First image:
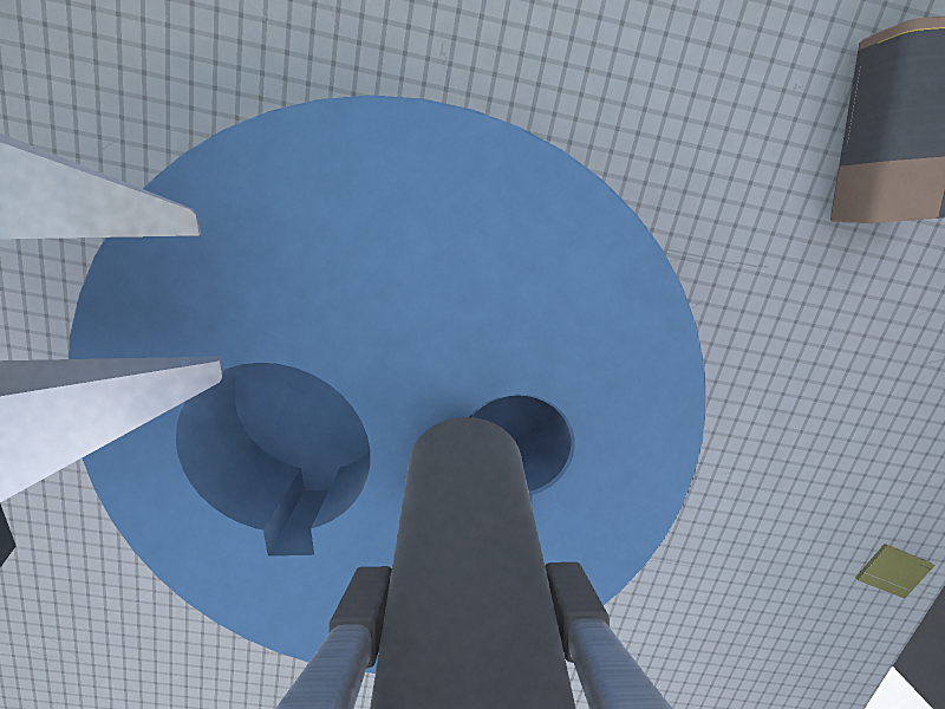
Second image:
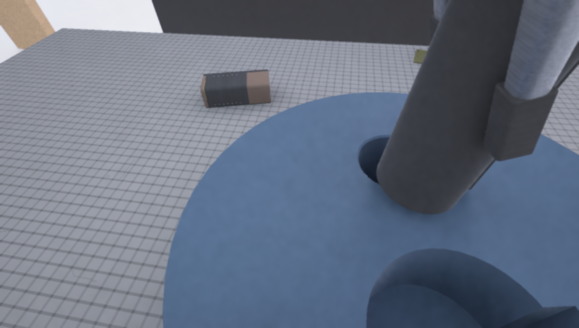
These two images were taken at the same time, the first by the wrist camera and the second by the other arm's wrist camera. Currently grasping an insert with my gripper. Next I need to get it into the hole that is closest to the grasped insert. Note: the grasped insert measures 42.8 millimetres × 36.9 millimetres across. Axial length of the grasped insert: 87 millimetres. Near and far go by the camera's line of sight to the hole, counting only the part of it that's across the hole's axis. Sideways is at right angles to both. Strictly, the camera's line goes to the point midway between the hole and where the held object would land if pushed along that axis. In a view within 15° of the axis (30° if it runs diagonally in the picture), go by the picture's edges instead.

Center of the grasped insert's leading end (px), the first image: (465,465)
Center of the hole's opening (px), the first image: (516,447)
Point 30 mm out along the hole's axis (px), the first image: (529,503)
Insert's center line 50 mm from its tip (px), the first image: (469,604)
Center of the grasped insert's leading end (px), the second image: (416,180)
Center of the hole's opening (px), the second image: (395,160)
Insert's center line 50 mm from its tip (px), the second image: (475,83)
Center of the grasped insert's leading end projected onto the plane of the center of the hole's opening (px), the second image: (413,185)
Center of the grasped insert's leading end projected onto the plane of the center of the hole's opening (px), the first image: (465,459)
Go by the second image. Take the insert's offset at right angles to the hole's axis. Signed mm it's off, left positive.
-13 mm
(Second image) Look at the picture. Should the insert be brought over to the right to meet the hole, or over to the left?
left
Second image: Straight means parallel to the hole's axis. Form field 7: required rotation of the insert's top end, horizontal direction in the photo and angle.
Left, 4°
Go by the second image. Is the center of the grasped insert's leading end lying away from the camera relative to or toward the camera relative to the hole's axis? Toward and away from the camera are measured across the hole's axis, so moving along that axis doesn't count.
Toward
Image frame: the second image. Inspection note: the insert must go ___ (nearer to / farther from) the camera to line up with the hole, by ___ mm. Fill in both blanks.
Farther from, 12 mm
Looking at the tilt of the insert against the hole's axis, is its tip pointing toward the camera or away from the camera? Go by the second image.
Toward
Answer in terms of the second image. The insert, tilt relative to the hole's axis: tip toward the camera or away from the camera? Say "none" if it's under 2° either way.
Toward
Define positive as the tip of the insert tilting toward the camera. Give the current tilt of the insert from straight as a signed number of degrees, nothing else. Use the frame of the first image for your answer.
6
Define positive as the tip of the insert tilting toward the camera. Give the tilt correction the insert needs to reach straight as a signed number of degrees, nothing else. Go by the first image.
-6
